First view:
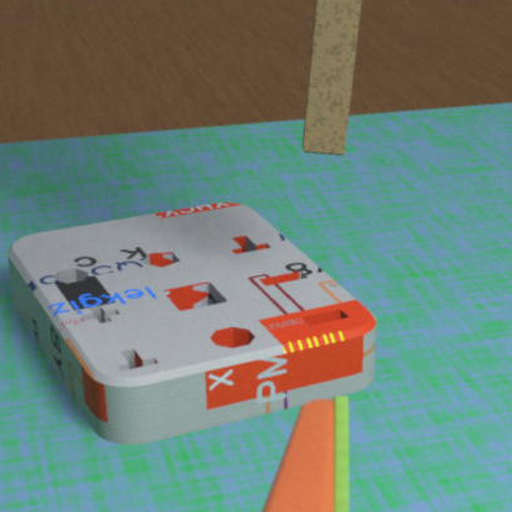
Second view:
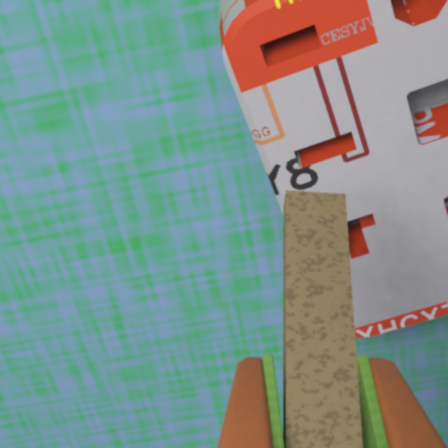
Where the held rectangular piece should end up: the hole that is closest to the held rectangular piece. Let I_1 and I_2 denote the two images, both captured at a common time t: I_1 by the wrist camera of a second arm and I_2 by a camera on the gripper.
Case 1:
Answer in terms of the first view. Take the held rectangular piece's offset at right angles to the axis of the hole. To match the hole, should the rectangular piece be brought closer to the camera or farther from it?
Closer
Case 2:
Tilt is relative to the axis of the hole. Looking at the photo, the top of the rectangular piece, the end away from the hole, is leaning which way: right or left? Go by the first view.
right
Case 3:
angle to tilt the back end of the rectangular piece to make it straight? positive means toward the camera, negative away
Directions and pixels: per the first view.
+3°
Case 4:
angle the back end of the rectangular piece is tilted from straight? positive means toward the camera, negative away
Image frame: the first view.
-3°
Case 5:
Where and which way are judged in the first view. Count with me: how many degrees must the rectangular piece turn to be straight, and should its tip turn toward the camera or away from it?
3 degrees, away from the camera.
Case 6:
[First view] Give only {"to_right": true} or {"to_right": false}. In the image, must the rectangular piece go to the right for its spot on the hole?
{"to_right": true}
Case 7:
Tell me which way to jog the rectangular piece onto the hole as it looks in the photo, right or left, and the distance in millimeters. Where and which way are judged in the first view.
Right, 0.9 millimeters
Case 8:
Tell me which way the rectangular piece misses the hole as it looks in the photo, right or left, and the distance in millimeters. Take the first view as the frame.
Left, 0.9 millimeters
